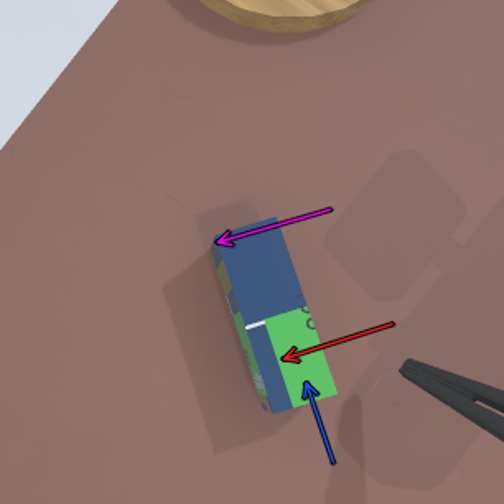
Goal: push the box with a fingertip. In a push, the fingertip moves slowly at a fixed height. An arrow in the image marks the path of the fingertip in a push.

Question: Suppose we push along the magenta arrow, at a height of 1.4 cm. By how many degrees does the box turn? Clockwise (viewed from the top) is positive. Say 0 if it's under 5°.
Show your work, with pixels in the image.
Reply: The push goes from [330, 209] to [217, 242].
In the image, it goes mostly left.
The center of mass is at [269, 316].
The push's line passes above the center of mass.
Pushing left, above the center of mass, turns it counterclockwise.
Answer: -29
